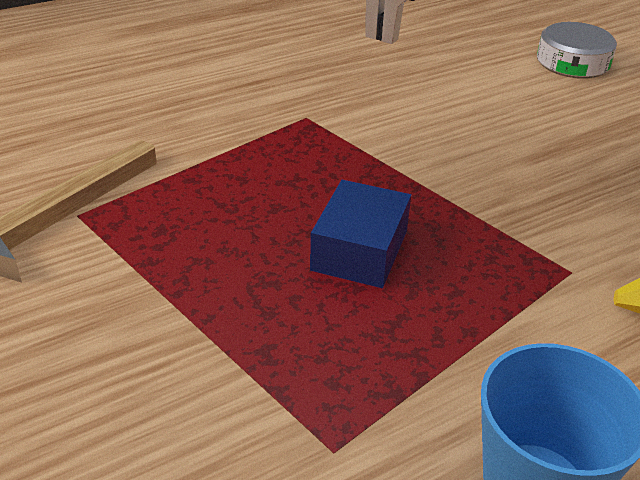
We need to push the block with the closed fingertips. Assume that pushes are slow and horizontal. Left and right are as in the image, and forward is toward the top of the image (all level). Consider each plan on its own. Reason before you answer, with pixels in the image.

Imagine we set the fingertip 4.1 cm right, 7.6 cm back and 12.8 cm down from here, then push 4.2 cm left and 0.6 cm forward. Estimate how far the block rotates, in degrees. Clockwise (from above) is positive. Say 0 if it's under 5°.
Center of mass: (361, 231)
Path: (427, 232) to (373, 226)
The line of the push goes through the center of mass.
That leaves almost no lever to turn it.
Answer: 0

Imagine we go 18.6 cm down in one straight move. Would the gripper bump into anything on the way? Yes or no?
Path of the gripper's tip: (381, 38) to (366, 230)
Height above the table: 15.3 cm to -3.3 cm
After 15.4 cm, a finger hits the table at (369, 198).
Answer: Yes
